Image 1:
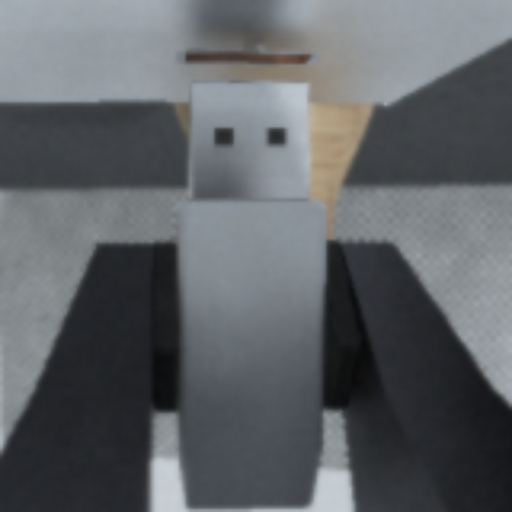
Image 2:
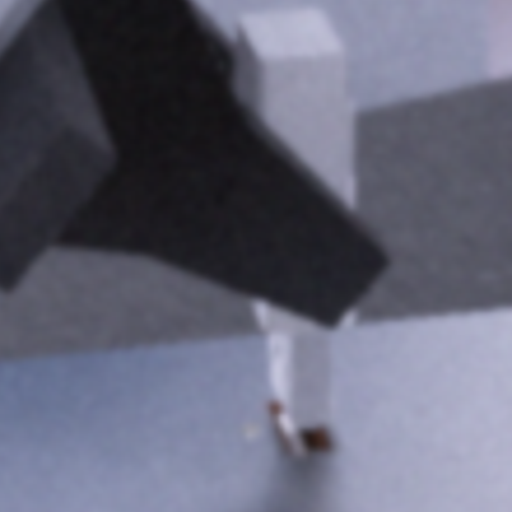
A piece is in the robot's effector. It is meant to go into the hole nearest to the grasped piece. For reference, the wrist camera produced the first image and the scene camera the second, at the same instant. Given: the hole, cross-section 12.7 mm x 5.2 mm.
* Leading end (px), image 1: [247, 83]
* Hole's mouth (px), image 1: [247, 57]
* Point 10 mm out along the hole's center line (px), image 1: [248, 155]
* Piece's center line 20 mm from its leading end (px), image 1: [248, 280]
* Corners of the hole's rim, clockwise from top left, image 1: [185, 52], [313, 54], [304, 63], [184, 62]
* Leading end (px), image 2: [301, 404]
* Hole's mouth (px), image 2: [299, 426]
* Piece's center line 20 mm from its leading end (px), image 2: [296, 237]
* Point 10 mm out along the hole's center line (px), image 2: [297, 344]
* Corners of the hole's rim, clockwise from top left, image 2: [265, 402], [311, 397], [334, 450], [287, 455]
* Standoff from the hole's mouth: 2.6 mm
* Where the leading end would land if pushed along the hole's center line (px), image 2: [302, 425]
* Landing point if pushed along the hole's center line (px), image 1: [247, 58]
